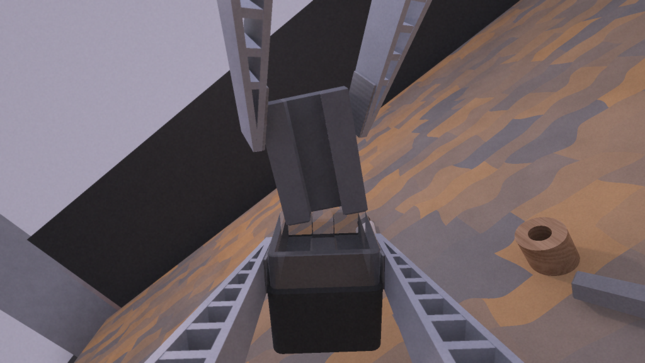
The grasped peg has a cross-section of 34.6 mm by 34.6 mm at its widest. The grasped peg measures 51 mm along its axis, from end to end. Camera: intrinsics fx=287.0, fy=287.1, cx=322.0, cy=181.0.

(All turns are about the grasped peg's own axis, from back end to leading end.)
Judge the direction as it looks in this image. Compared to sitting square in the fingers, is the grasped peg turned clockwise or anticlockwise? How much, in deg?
30° clockwise
